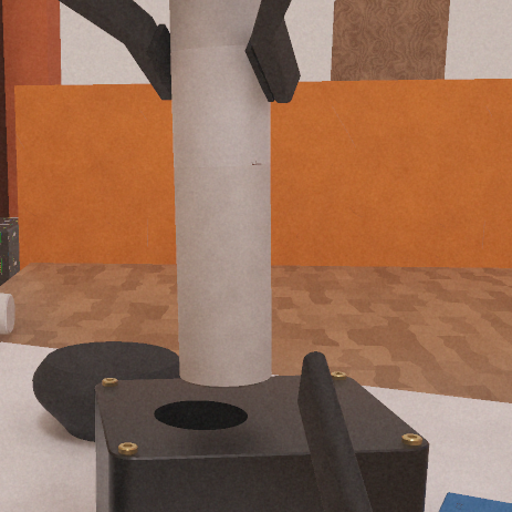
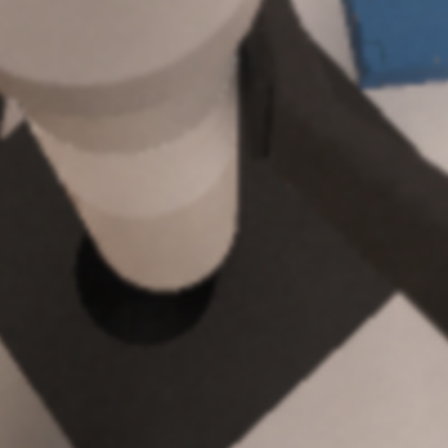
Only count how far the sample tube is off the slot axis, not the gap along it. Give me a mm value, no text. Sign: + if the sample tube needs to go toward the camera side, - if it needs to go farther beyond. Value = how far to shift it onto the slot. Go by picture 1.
5.7
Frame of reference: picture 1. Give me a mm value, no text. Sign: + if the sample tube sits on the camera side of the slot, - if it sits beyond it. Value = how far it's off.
-5.7
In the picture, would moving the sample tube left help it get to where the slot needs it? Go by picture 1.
Yes
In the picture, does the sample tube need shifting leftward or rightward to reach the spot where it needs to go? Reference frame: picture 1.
It needs shifting leftward.
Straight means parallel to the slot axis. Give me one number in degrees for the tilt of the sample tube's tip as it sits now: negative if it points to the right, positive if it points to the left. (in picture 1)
-2°
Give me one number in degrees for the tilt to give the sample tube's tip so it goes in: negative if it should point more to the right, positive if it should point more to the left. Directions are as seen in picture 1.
+2°
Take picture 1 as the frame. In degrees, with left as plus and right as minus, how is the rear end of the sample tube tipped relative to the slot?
+2°
